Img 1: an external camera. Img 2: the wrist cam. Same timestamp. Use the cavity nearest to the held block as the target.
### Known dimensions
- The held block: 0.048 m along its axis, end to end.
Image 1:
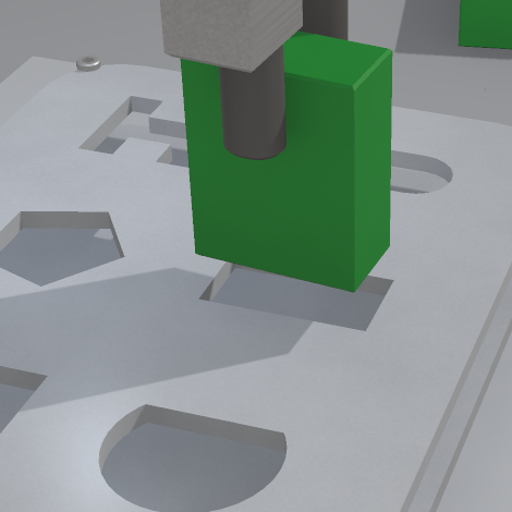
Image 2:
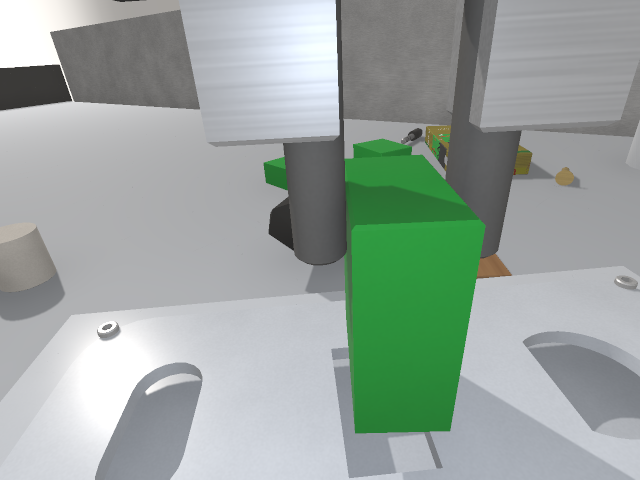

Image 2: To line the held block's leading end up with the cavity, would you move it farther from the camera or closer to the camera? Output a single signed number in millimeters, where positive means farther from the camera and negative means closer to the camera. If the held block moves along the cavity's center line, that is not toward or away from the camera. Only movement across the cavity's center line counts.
-1.0
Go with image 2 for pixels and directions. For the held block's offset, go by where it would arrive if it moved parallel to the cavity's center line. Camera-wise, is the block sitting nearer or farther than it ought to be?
farther
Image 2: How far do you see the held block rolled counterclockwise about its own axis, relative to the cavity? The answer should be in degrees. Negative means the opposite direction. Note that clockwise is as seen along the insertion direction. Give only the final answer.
-5
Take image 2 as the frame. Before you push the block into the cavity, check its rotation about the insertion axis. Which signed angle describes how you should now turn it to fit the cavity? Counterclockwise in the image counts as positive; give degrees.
+5°
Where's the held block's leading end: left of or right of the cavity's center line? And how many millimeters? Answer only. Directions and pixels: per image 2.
2.5 mm right
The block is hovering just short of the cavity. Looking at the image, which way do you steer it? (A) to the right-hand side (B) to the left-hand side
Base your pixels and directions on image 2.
B
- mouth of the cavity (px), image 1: (297, 289)
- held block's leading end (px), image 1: (293, 252)
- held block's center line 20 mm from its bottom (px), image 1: (290, 172)
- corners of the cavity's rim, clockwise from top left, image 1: (234, 250), (394, 280), (365, 331), (198, 299)
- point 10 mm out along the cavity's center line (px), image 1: (296, 252)
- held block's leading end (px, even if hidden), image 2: (388, 364)
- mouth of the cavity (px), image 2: (377, 398)
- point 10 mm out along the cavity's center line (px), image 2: (378, 371)
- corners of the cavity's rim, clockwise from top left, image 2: (331, 348), (397, 342), (443, 468), (348, 478)
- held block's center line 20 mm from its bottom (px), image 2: (391, 300)
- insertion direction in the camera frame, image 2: [0.06, 0.88, 0.47]
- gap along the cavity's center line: 11.6 mm
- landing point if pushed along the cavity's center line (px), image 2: (387, 396)
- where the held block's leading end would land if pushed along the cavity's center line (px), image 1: (294, 296)
